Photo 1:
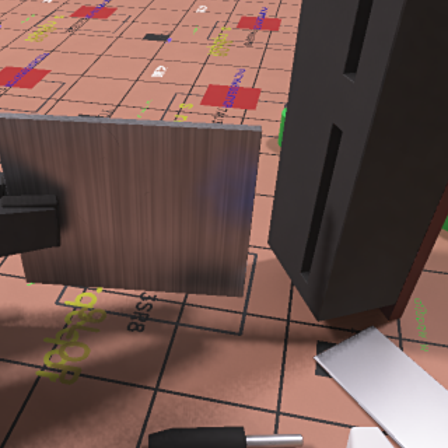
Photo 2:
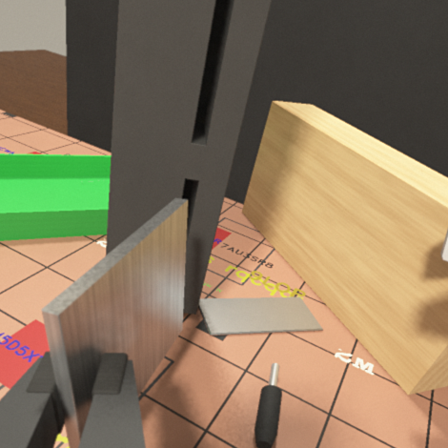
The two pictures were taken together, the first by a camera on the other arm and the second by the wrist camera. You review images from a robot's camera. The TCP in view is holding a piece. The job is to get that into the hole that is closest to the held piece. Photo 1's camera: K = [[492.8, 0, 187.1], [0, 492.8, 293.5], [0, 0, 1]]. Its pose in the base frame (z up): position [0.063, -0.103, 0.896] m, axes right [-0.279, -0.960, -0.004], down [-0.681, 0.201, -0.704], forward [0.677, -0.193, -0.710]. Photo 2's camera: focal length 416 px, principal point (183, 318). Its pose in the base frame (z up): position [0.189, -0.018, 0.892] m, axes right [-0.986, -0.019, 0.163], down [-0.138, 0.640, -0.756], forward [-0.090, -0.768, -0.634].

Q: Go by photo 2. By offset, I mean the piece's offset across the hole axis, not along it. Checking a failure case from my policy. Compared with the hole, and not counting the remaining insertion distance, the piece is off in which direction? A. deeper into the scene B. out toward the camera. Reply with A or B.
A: B
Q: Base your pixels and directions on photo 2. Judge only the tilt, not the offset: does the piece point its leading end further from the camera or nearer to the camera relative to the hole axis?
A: further
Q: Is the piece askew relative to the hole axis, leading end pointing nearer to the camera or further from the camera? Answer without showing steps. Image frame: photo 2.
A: further
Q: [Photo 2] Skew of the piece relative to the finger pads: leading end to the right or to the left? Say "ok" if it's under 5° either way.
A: right
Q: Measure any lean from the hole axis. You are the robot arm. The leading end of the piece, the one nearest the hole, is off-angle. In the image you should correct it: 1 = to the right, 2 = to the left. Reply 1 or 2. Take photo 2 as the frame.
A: 2
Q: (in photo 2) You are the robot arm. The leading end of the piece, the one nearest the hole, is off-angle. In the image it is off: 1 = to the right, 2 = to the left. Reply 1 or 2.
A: 1
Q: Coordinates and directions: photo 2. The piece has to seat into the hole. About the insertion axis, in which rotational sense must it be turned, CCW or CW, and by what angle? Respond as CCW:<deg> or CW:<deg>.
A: CW:8
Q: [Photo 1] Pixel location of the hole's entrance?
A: (318, 212)
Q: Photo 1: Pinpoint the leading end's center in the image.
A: (251, 220)
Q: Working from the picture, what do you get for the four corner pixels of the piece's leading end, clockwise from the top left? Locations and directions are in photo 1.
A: (261, 125), (262, 131), (243, 297), (243, 289)
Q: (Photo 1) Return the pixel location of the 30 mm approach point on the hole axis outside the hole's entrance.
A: (232, 228)
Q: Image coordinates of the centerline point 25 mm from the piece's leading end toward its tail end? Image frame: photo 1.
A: (172, 215)
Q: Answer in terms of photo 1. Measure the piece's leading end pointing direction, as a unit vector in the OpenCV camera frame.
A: [1.00, 0.07, -0.05]
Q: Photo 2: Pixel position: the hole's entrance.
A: (180, 244)
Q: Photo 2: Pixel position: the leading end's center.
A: (179, 270)
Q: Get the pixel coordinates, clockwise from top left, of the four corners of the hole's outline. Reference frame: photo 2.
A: (185, 178), (199, 181), (176, 297), (164, 296)
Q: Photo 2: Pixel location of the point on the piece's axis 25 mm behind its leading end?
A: (152, 302)
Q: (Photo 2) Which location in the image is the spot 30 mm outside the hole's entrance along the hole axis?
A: (178, 283)
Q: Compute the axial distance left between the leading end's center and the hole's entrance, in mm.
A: 24
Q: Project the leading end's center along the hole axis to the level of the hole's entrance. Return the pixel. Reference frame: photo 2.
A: (180, 240)
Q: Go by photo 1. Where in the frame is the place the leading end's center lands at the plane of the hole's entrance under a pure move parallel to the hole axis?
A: (319, 207)
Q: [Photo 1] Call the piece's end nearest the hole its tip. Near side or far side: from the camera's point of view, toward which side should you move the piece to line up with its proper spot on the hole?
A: Far side
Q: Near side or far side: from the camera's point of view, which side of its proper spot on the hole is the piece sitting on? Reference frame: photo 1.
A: Near side
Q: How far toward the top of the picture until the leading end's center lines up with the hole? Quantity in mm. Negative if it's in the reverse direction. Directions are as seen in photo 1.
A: -1
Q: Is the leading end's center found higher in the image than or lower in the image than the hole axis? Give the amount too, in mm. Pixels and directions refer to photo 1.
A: 1 mm higher
